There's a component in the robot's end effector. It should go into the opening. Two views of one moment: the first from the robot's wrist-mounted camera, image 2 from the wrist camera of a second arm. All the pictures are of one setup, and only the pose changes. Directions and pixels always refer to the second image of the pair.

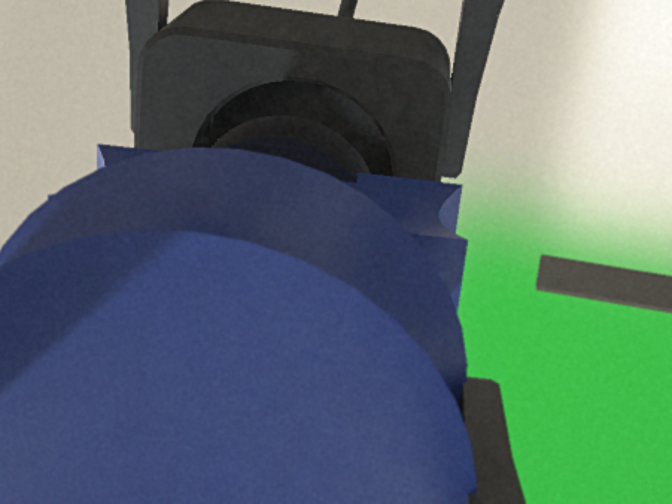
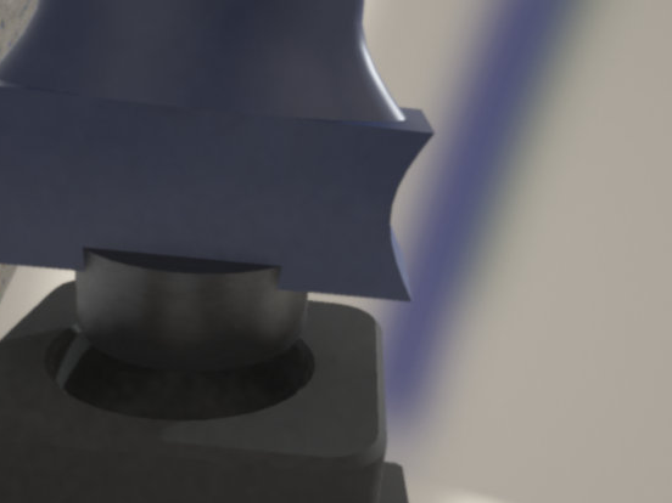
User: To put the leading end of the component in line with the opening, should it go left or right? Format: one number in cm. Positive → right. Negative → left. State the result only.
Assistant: -0.10
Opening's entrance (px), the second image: (185, 354)
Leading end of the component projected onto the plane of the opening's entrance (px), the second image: (193, 346)
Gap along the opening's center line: 0.35 cm

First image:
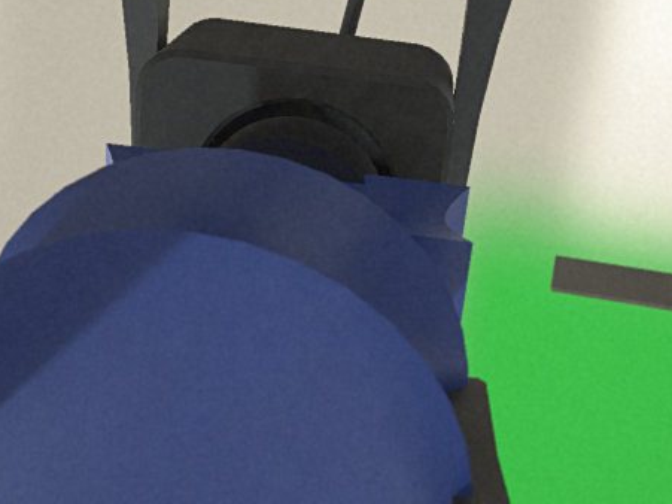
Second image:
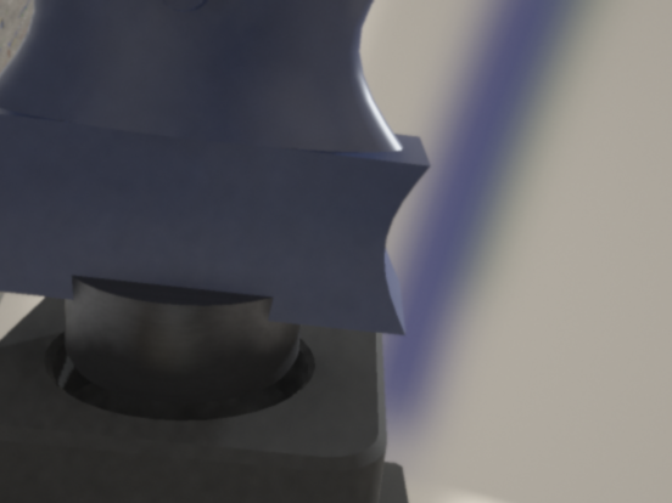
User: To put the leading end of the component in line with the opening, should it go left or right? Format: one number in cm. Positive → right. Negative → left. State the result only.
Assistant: 0.00
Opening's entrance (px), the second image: (185, 354)
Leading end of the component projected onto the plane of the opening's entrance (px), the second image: (185, 354)
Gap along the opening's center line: 0.05 cm
